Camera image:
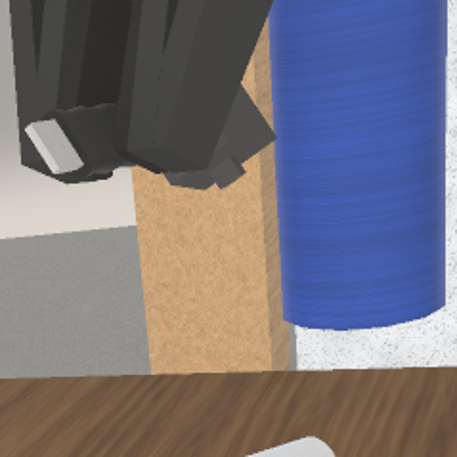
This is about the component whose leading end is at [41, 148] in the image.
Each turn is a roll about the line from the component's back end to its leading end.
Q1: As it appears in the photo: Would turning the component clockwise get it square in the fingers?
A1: Yes

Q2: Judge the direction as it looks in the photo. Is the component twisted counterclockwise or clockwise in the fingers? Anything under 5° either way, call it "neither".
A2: Counterclockwise

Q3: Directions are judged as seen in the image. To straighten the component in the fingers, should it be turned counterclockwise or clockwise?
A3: Clockwise

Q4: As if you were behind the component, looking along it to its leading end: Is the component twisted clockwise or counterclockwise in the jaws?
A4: Clockwise
